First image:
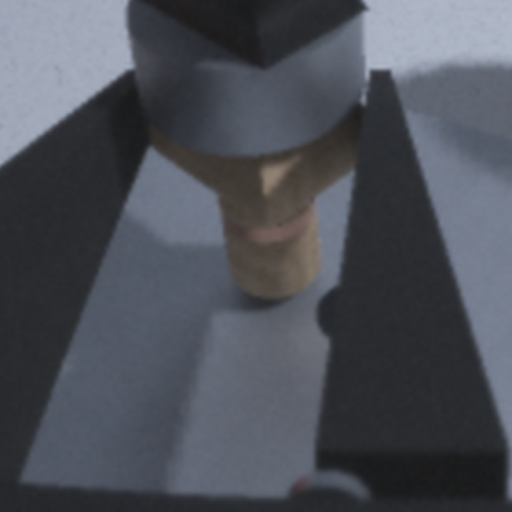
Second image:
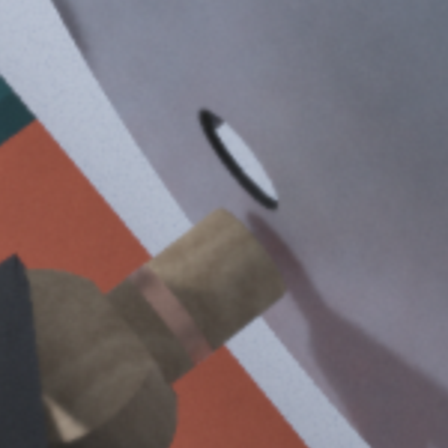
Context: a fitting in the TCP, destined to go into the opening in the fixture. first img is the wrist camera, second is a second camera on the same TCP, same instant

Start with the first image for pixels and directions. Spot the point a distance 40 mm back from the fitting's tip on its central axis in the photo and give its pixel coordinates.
(249, 54)
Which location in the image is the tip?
(275, 266)
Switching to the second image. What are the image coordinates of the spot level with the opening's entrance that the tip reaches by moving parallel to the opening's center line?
(268, 237)
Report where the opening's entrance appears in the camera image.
(237, 160)
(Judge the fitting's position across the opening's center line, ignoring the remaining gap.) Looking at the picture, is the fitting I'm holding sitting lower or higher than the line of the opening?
lower
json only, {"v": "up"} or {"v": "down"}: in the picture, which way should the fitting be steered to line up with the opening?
{"v": "up"}
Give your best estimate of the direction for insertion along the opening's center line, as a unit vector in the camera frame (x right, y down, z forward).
[0.80, -0.60, 0.05]
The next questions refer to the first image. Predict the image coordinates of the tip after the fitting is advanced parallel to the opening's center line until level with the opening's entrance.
(277, 278)
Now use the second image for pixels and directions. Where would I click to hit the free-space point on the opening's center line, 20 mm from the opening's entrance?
(101, 264)
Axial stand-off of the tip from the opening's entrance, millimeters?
2.7 mm
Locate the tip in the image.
(252, 250)
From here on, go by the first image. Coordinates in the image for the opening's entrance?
(364, 313)
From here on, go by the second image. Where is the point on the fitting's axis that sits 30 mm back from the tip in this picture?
(66, 393)
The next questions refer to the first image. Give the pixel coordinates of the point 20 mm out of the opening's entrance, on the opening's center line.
(359, 218)
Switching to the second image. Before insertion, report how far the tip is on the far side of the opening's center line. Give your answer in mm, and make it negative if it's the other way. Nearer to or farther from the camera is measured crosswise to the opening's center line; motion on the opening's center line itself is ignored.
+12.3
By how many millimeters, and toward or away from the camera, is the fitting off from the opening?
12.3 mm away from the camera.
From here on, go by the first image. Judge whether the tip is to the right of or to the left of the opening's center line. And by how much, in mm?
left, 12.9 mm
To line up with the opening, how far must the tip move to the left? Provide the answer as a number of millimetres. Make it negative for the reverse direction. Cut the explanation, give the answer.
-12.9
